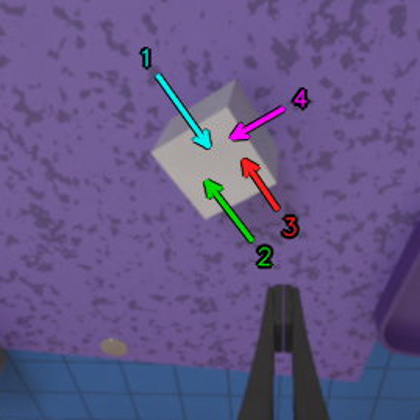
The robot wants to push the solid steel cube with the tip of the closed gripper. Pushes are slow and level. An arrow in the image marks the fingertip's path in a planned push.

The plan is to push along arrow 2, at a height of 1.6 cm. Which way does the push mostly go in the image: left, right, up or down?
up

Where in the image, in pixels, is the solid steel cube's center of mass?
(220, 149)

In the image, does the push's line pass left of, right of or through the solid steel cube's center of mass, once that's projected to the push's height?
Left of it

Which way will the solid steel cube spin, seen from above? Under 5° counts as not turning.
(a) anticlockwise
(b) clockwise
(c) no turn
b
